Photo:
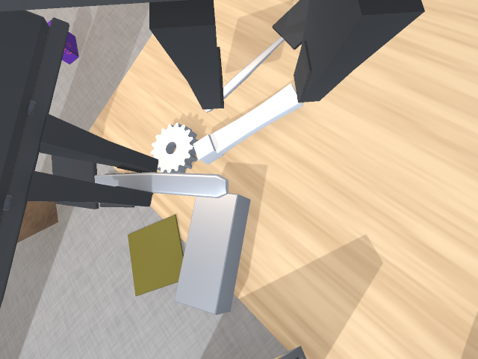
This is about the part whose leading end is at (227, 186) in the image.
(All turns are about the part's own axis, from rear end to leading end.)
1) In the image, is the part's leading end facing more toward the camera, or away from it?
Toward
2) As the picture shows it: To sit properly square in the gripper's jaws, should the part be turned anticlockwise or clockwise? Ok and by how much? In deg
Clockwise, 17°
